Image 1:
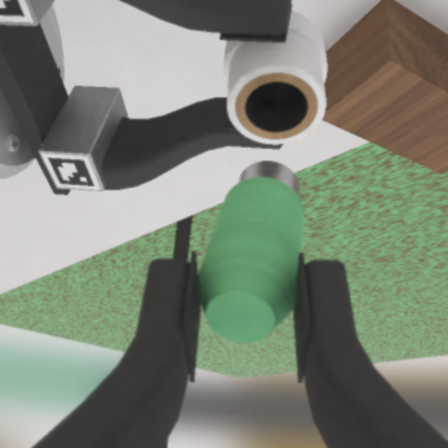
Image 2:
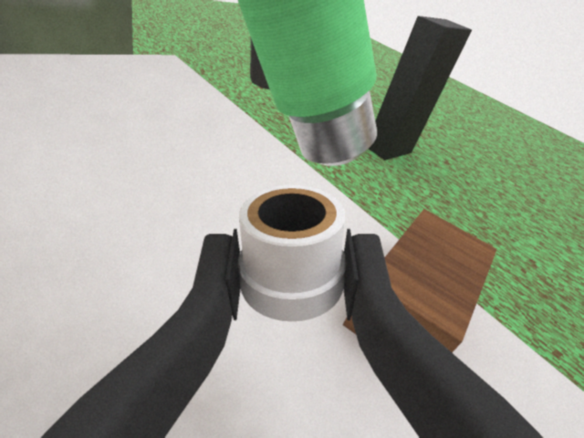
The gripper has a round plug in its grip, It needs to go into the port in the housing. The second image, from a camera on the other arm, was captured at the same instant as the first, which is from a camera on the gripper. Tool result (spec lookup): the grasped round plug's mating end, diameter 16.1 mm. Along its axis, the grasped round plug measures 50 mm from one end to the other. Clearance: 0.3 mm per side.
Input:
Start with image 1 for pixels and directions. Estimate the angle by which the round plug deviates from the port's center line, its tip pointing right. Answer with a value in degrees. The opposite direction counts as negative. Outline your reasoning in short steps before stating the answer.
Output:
Tip at (269, 184)
30 mm back along its center line: (254, 253)
If it were straight, that would be at (271, 282)
The difference has a component of 15.6 px left
At about 4.59 px/mm, that's 15.6 / 4.59 = 3.4 mm
Its rear end leans asin(3.4 / 30) = 7° that way, so its tip points right
Answer: 7
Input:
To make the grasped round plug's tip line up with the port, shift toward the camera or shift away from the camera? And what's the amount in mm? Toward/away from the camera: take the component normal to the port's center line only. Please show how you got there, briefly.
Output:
Image 1: tip at (269, 184), port at (276, 108)
Image 2: tip at (340, 149), port at (291, 211)
Let g be the gap along the axis, d the offset away from image 1's camera, and s the offset to the right in image 1
s ≈ -2.3 mm
In image 1 it looks 19.0 mm out along the axis: 0.63 g + 0.78 d + 0.01 s = 19.0
In image 2 it looks 13.2 mm out along the axis: 0.83 g + 0.56 s = 13.2
Solving: g = 17.5 mm, d = 10.3 mm
Answer: toward, 10.3 mm
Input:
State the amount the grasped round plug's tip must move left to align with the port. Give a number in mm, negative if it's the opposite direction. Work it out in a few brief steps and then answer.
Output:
Tip at (269, 184), port at (276, 108)
Gap along the axis ≈ 17.5 mm
Pushed straight in, it lands at (268, 138)
Its miss has a component of 8.5 px left
Scale that way ≈ 3.7 px/mm
Offset = 8.5 / 3.7 = 2.3 mm
Answer: -2.3
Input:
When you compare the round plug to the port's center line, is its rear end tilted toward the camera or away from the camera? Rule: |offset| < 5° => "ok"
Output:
toward
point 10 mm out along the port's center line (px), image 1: (277, 133)
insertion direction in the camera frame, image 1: [0.00, -0.79, 0.62]
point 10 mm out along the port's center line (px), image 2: (291, 175)
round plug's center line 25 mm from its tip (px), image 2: (308, 28)
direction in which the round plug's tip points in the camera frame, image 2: [0.30, 0.71, 0.64]
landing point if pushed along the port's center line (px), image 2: (335, 216)
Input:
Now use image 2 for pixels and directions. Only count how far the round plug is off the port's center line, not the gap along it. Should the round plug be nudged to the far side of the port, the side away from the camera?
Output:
Yes
